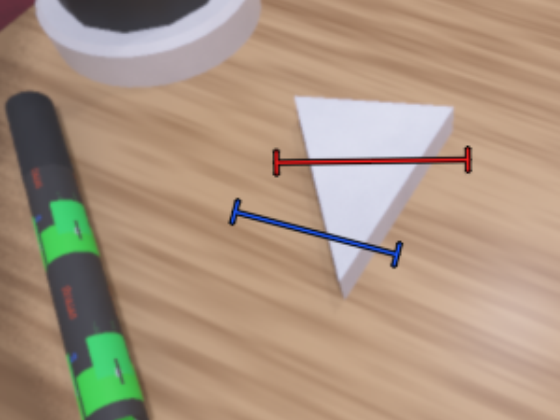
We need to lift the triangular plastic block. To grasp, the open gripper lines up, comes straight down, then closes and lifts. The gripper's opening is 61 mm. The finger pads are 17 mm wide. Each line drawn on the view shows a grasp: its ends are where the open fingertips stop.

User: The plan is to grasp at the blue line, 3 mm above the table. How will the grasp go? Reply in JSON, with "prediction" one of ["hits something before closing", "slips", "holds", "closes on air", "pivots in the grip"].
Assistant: {"prediction": "holds"}
